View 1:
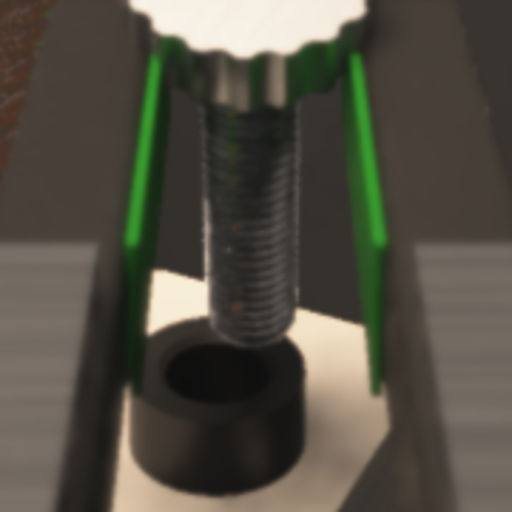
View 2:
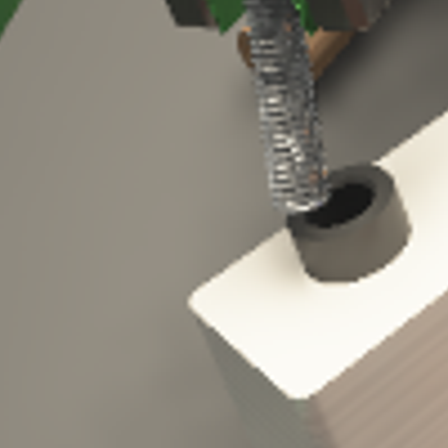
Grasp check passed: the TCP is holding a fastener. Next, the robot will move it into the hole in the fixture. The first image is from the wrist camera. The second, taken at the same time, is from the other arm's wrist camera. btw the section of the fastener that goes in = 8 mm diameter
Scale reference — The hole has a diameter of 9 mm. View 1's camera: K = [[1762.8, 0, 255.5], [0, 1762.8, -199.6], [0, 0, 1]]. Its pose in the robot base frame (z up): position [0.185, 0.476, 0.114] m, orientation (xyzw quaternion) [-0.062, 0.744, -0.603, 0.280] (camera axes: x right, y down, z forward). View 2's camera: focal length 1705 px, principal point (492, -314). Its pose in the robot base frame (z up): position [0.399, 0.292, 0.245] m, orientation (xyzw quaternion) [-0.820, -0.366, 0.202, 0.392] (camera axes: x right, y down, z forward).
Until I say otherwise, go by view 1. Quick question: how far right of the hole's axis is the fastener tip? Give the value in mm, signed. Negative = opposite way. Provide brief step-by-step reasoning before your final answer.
Tip at (251, 313), hole at (217, 366)
Gap along the axis ≈ 2.8 mm
Pushed straight in, it lands at (251, 341)
Its miss has a component of 33.7 px right
Scale that way ≈ 11.48 px/mm
Offset = 33.7 / 11.48 = 2.9 mm
So: 2.9

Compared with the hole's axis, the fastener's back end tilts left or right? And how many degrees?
left, 1°

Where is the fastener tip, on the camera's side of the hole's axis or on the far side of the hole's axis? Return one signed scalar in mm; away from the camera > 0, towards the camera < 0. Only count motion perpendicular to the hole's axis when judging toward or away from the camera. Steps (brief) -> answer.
View 1: tip at (251, 313), hole at (217, 366)
View 2: tip at (301, 202), hole at (340, 201)
Let g be the gap along the axis, d the offset away from view 1's camera, and s the offset to the right in view 1
s ≈ 2.9 mm
In view 1 it looks 4.4 mm out along the axis: 0.82 g + 0.58 d - 0.01 s = 4.4
In view 2 it looks 2.0 mm out along the axis: 0.84 g - 0.39 d + 0.38 s = 2.0
Solving: g = 2.8 mm, d = 3.7 mm
So: 3.7

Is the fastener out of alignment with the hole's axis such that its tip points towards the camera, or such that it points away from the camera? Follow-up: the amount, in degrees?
away, 19°

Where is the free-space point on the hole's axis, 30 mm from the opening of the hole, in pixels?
(218, 48)

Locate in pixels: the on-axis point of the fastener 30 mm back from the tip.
(250, 66)

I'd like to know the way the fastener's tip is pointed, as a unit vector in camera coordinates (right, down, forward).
[0.00, 0.81, 0.59]

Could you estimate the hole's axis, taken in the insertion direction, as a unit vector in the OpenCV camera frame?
[-0.01, 0.95, 0.30]

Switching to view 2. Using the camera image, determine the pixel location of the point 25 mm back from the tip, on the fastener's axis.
(274, 17)

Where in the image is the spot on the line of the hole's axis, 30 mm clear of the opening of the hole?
(264, 13)

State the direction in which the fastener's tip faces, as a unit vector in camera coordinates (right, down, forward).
[0.13, 0.99, 0.06]

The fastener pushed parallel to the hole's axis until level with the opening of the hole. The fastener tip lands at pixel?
(308, 219)
